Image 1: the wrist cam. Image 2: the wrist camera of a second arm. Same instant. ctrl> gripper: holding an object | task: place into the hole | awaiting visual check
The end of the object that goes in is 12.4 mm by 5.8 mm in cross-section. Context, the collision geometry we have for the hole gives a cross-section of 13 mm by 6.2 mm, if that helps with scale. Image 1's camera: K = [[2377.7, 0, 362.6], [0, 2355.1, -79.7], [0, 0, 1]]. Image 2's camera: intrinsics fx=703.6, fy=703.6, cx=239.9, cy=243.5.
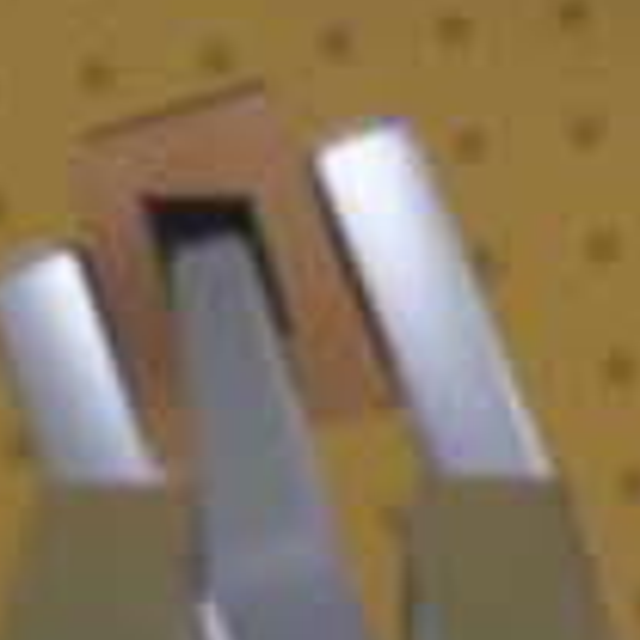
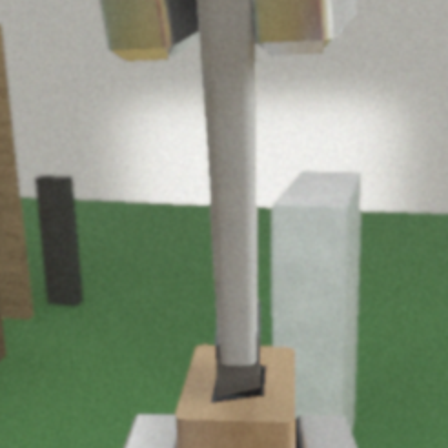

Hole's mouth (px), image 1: (219, 280)
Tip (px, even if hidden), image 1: (228, 305)
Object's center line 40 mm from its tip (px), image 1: (283, 555)
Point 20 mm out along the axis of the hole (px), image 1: (221, 315)
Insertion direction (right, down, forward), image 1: [-0.07, 0.05, 1.00]
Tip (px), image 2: (240, 369)
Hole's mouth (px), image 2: (240, 379)
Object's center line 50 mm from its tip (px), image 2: (229, 5)
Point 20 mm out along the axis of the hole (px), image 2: (239, 248)
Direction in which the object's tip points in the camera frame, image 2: [0.02, 0.88, 0.47]
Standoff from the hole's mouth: 2.5 mm
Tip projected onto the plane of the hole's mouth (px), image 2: (240, 384)
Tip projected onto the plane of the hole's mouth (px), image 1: (227, 301)
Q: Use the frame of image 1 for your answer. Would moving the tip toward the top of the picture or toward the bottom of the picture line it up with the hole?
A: Up
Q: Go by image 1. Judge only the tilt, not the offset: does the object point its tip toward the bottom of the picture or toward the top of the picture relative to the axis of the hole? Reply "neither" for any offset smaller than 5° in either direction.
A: Up
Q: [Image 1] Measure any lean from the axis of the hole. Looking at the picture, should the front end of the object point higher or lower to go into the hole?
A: lower
